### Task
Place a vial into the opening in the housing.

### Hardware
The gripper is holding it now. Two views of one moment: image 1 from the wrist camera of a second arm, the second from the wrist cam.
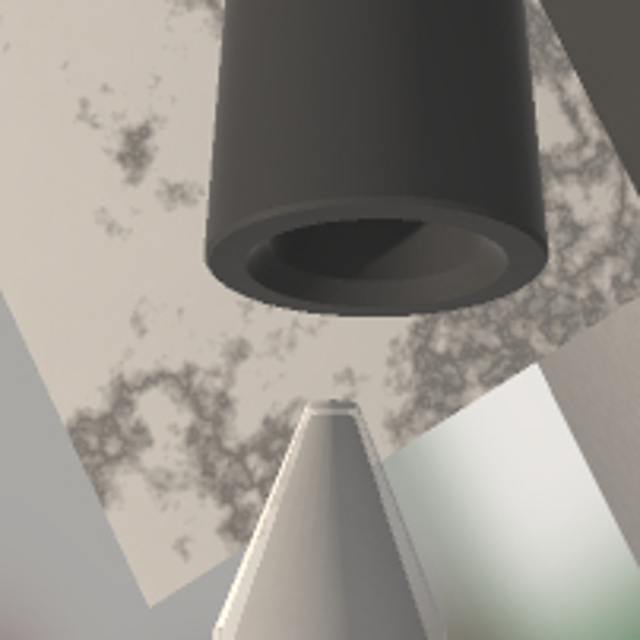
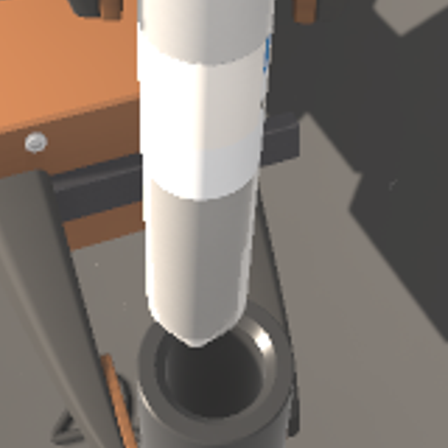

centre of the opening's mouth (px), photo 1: (376, 267)
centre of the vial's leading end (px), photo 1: (332, 405)
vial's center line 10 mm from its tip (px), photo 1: (331, 566)
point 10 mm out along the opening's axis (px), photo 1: (377, 405)
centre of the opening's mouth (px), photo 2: (215, 363)
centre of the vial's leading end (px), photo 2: (196, 335)
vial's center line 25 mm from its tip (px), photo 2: (198, 252)
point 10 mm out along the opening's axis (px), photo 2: (216, 333)
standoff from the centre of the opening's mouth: 0.0101 m
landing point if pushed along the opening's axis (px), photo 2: (195, 366)
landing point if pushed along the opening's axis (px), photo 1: (334, 264)

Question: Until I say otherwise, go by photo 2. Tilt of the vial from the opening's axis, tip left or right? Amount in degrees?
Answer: 1° left

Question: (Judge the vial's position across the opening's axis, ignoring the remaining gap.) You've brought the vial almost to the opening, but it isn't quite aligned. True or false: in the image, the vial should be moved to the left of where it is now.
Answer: False

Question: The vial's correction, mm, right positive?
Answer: 3.3 mm

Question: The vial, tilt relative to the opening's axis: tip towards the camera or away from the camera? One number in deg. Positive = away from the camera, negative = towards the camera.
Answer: 1

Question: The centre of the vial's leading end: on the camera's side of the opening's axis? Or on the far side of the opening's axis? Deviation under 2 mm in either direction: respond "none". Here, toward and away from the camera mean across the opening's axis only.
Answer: none
